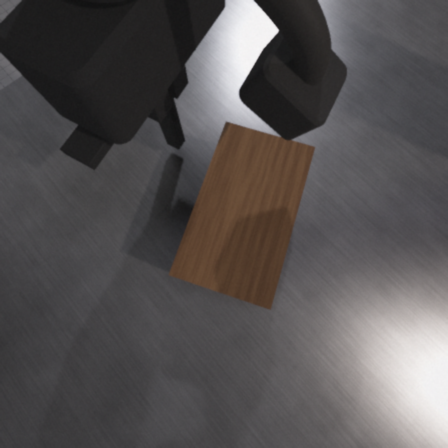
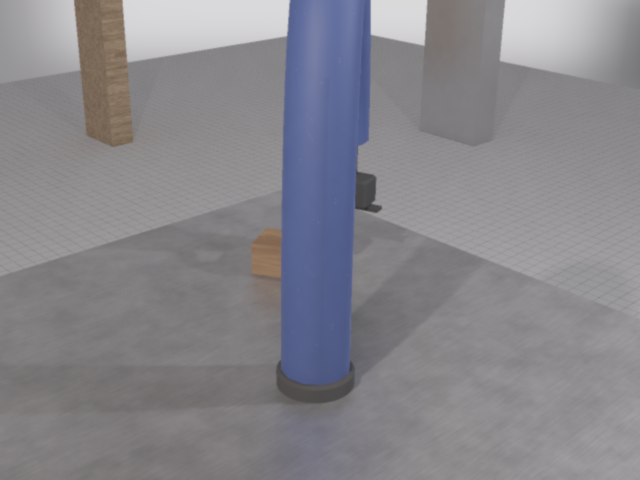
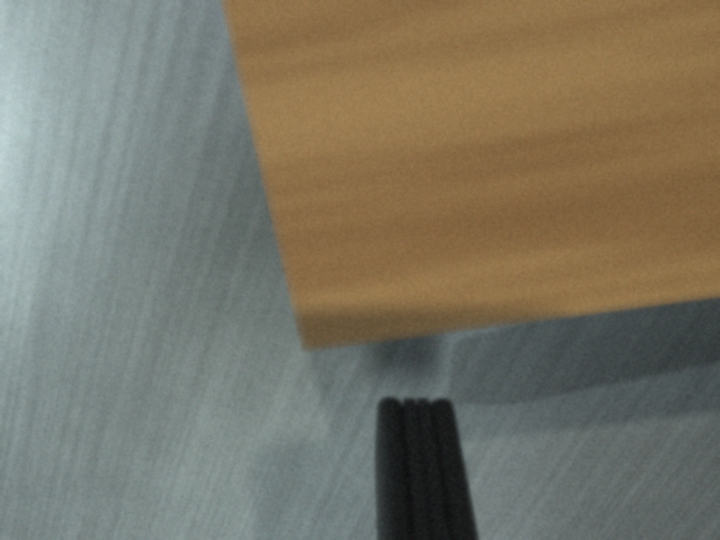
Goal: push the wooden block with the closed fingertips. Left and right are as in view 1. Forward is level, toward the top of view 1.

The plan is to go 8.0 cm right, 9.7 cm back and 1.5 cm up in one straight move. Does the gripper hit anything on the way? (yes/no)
yes
